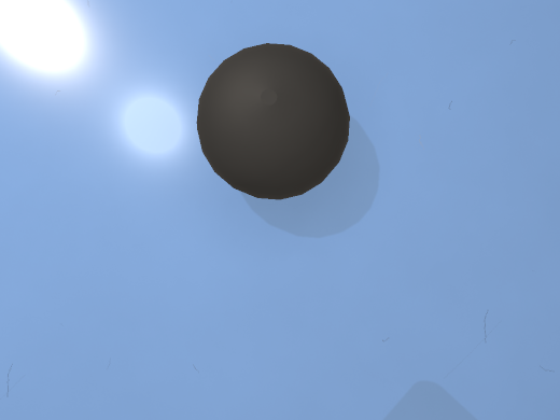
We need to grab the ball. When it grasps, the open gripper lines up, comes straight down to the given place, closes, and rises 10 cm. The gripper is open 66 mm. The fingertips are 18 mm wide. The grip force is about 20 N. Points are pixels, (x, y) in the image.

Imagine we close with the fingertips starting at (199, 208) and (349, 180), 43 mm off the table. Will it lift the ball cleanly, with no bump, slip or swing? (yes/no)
no
